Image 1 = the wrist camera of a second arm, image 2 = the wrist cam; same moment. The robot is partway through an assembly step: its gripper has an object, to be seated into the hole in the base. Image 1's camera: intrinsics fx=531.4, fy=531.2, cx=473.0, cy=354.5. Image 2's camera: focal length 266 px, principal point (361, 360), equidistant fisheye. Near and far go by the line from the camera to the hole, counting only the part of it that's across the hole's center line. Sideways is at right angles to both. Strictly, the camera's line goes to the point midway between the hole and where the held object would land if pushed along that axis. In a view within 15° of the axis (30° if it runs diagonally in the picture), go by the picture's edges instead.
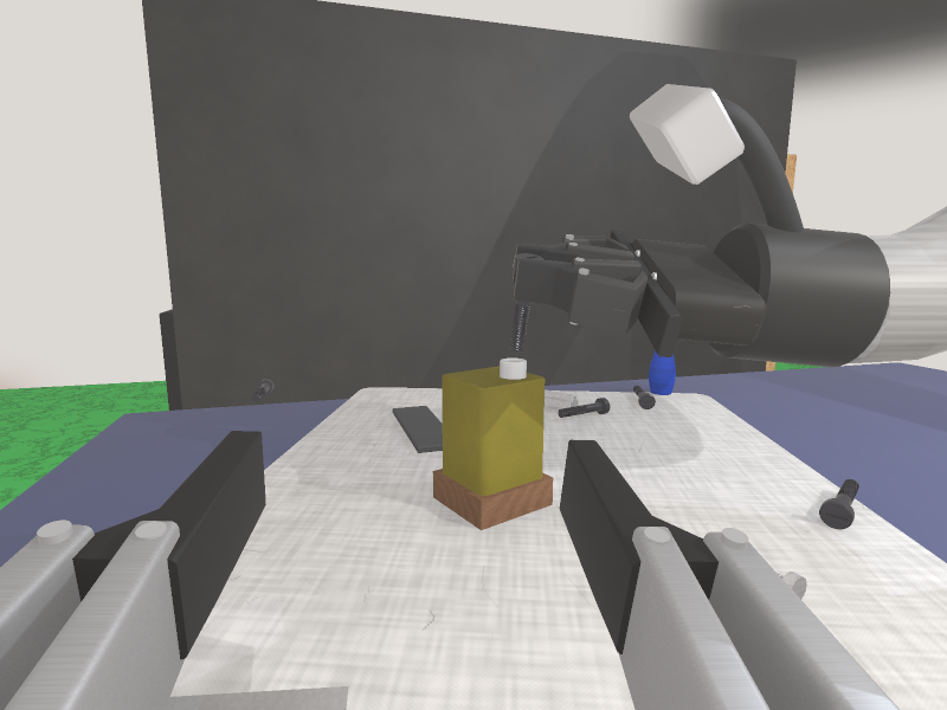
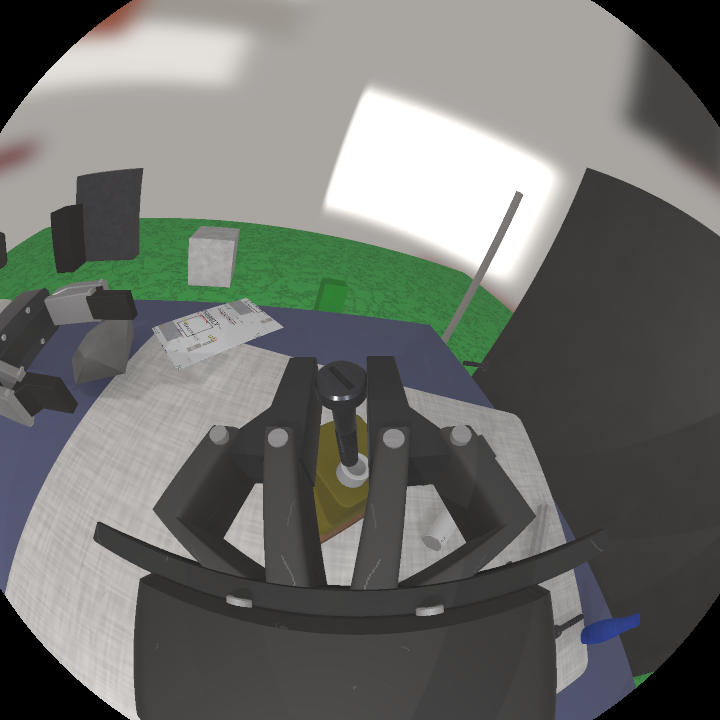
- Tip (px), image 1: (516, 349)
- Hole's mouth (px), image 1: (513, 360)
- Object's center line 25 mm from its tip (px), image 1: (522, 308)
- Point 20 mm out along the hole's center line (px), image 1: (513, 325)
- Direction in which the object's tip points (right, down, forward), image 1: [-0.08, 0.87, 0.49]
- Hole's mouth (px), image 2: (356, 465)
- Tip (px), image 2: (349, 459)
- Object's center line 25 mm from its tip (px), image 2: (346, 429)
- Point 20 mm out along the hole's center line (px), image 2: (371, 442)
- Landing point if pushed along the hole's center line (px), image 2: (344, 466)
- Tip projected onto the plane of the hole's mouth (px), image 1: (516, 362)

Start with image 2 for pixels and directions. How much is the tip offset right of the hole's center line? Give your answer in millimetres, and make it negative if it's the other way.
-4.4

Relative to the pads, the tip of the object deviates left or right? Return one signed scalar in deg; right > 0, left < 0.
0

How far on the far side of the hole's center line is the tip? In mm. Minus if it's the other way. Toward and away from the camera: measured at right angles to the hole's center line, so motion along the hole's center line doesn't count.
-4.0

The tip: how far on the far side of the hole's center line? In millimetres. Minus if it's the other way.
-4.0

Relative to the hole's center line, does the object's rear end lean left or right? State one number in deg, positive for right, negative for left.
-14

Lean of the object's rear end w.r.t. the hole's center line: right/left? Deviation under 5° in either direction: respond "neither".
Left

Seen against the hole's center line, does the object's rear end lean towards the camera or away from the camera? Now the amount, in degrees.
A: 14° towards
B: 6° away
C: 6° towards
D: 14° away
A

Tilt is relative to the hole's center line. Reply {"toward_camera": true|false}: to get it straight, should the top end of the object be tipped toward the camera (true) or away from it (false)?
{"toward_camera": false}
